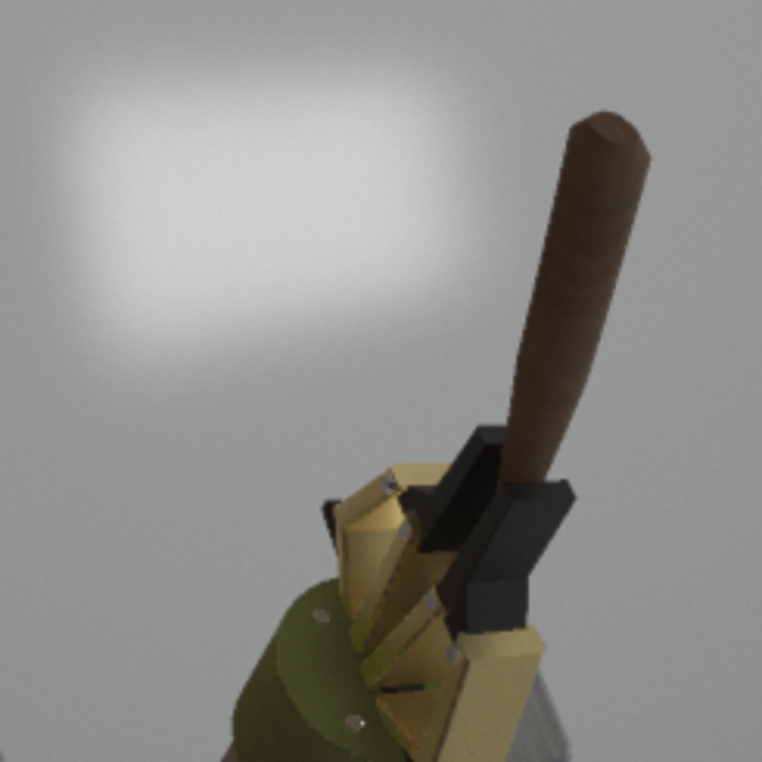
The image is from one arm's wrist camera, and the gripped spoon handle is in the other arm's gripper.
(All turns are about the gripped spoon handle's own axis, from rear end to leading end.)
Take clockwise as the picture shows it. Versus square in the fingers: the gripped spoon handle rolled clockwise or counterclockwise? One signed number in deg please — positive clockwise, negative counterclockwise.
-14
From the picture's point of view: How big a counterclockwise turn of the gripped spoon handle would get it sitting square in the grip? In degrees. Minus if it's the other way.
-14
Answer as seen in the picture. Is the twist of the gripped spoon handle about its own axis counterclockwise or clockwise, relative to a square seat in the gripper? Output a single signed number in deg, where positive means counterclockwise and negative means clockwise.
14
